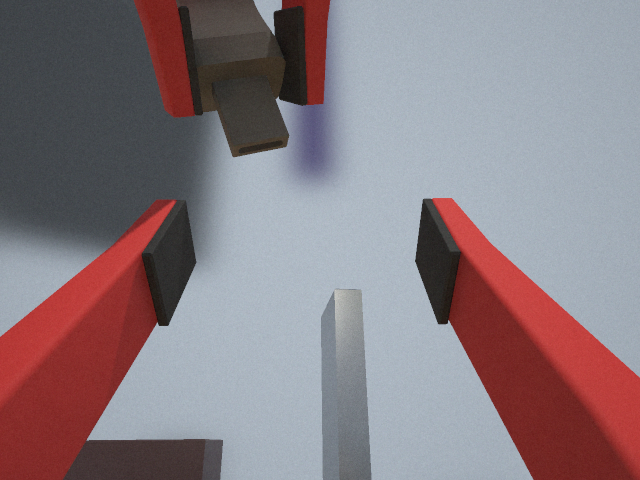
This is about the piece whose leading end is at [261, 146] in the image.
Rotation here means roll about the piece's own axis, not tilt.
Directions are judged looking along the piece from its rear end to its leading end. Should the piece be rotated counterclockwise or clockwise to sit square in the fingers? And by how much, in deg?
5.5 deg counterclockwise

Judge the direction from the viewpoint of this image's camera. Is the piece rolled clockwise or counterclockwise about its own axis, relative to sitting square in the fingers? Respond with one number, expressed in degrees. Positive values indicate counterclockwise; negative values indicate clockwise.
+5.5
